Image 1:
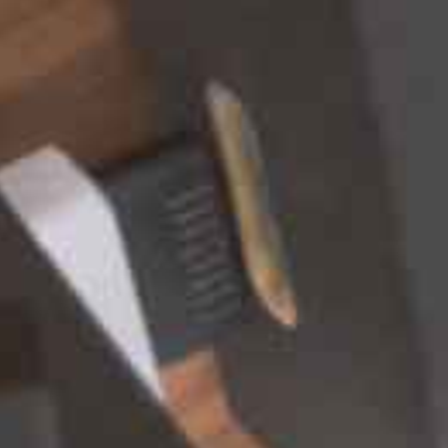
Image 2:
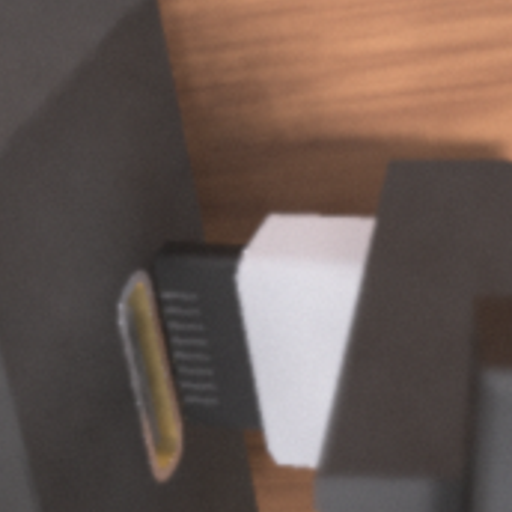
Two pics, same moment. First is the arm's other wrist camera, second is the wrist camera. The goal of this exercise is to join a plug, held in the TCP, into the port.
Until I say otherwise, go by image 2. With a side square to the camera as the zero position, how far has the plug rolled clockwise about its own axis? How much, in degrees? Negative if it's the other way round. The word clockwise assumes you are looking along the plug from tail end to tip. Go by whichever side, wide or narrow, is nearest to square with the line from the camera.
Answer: -34
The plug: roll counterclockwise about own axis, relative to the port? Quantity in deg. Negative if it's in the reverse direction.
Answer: -1
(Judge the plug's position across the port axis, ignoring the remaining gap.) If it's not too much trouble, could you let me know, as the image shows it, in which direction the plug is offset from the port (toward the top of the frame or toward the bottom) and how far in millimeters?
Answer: Toward the top of the frame, 4 mm
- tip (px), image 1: x=216, y=228
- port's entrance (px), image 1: x=251, y=205
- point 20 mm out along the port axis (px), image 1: x=19, y=313
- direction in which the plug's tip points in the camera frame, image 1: [0.90, -0.41, 0.13]
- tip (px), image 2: x=177, y=334
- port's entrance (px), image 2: x=151, y=377
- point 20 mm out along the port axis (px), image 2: x=354, y=393
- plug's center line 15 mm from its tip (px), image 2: x=328, y=343
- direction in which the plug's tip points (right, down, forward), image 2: [-0.94, -0.02, 0.34]
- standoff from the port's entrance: 2 mm
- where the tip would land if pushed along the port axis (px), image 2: x=158, y=332
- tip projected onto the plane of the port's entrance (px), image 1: x=238, y=218
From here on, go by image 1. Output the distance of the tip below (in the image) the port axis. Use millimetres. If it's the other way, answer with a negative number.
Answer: 0
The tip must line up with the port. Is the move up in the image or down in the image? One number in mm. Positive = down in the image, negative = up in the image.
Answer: 0
